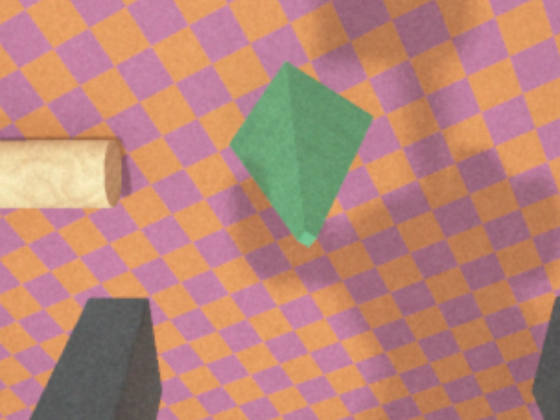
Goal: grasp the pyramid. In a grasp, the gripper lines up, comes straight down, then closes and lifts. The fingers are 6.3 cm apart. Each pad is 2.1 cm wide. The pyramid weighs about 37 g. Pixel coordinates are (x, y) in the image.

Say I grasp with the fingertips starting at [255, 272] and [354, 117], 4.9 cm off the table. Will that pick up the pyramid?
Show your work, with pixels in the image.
Way in: clear.
The fingers overlap it by 2.3 cm from their tips.
Width at the pads: 1.5 cm
Once gripped, the pads press on it about 15° from head-on.
Weight: about 37 g
Center of mass: [301, 154], 0.0 cm horizontally from the middle of where it's gripped
The pads can hold that.
Answer: Yes
